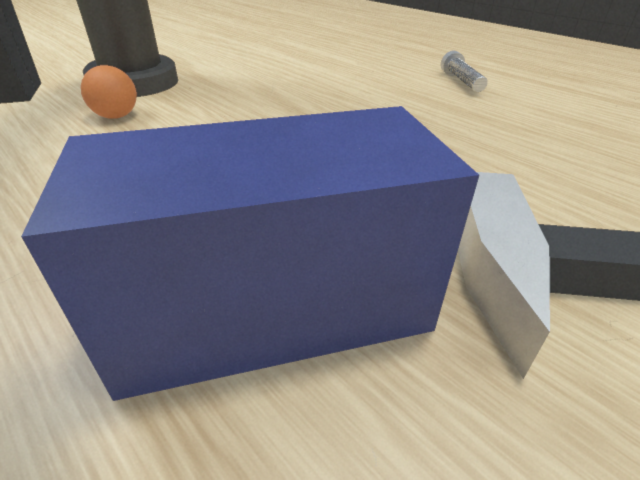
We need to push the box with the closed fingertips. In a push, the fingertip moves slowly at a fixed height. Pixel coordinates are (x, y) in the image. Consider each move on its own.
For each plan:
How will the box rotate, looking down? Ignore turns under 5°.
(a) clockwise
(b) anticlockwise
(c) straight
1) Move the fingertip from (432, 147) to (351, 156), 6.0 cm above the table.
b
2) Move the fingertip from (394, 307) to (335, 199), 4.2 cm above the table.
b
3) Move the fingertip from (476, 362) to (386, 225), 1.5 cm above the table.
b
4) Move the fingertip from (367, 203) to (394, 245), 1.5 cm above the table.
a
